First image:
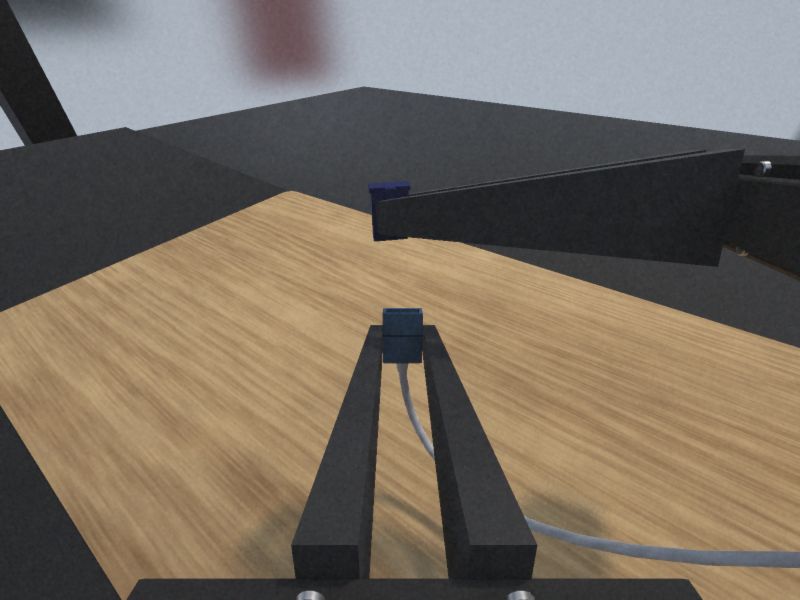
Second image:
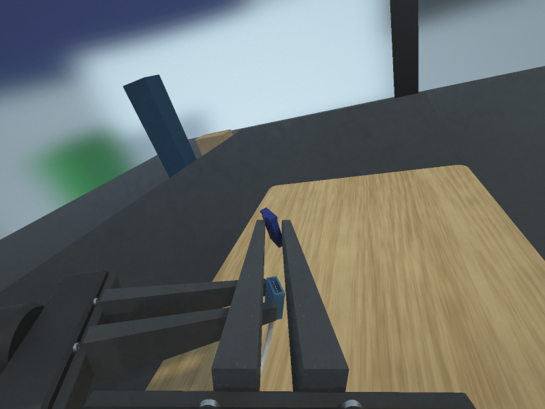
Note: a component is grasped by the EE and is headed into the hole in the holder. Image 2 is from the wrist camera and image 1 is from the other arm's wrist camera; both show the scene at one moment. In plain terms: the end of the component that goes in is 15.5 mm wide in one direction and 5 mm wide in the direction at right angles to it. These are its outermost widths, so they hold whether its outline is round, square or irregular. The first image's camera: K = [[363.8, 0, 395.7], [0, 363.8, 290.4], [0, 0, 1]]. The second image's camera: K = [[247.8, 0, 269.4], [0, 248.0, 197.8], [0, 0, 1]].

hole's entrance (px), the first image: (402, 310)
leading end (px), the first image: (390, 237)
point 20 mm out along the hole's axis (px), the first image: (402, 270)
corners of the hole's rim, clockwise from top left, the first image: (386, 308), (418, 308), (419, 312), (386, 312)
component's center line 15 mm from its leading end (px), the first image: (389, 206)
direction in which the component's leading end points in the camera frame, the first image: [0.01, 0.80, 0.60]
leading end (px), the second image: (277, 241)
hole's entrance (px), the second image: (275, 284)
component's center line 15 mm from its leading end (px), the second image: (271, 224)
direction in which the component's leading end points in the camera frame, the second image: [0.27, 0.85, 0.45]
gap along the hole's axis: 34.9 mm
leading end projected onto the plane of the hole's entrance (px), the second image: (273, 279)
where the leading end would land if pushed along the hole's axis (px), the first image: (390, 310)
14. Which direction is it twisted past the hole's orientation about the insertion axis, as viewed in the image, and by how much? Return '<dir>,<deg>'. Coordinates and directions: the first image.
counterclockwise,8.3
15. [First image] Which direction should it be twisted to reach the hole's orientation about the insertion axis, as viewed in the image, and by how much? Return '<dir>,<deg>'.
clockwise,8.3
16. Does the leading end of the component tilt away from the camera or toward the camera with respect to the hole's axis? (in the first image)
away
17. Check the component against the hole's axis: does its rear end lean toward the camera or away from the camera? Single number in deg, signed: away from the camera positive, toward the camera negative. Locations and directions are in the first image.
-20.0
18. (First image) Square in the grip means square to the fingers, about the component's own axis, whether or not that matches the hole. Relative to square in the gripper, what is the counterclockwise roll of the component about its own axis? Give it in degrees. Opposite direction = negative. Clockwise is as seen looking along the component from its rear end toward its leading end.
25.9
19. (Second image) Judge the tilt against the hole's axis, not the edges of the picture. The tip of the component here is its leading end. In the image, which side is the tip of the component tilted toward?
Right
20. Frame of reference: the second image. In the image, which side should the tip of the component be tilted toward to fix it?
Left
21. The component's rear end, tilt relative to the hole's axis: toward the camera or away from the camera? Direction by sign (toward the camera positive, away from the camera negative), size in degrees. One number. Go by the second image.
7.0
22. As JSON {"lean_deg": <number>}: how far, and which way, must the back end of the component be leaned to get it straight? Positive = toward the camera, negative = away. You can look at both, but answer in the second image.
{"lean_deg": -7.0}
